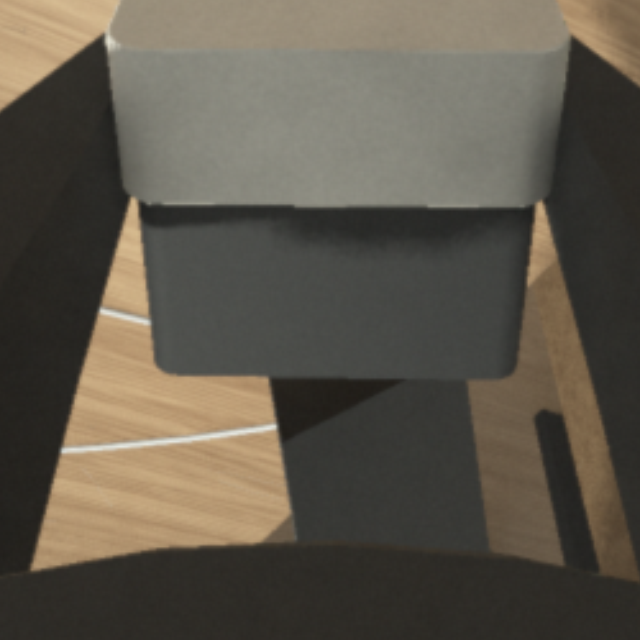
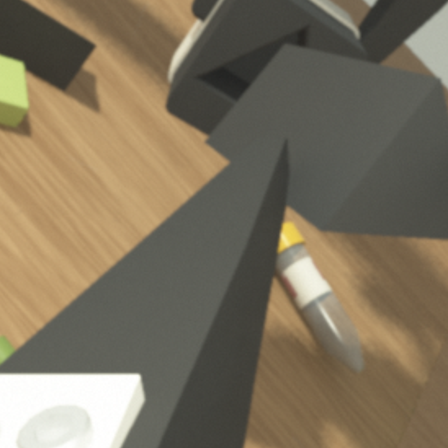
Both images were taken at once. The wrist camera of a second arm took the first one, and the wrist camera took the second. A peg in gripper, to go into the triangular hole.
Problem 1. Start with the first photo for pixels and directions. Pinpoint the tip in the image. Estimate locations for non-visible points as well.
(335, 375)
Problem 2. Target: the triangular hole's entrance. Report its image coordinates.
(335, 245)
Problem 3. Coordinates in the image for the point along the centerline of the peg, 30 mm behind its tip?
(360, 533)
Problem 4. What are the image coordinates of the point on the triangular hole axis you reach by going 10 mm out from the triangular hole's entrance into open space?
(335, 293)
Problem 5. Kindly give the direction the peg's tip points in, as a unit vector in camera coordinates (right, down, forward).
[-0.15, -0.98, -0.16]
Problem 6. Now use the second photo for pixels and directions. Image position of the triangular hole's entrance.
(267, 83)
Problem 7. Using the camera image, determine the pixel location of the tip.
(270, 115)
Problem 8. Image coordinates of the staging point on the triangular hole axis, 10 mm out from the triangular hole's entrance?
(268, 93)
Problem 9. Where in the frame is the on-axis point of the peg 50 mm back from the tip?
(341, 149)
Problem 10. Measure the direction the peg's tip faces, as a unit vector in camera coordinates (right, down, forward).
[-0.45, -0.23, 0.86]
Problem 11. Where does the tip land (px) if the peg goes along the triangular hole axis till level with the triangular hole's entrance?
(267, 84)
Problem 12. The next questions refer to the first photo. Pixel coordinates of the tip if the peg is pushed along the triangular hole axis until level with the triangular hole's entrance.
(336, 244)
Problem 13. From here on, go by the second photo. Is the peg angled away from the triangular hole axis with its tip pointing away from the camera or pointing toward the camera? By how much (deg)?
away, 10°
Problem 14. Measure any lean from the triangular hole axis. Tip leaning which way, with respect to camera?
Away from the camera.
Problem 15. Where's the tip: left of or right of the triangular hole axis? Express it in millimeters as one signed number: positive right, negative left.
0
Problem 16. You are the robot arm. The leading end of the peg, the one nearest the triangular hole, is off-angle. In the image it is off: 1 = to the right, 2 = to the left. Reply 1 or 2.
2
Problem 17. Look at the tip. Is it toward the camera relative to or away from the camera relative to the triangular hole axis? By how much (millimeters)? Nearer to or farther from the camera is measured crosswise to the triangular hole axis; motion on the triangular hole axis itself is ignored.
0 mm
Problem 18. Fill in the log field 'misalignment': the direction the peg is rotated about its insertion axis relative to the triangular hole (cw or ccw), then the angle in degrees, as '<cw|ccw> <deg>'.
ccw 20
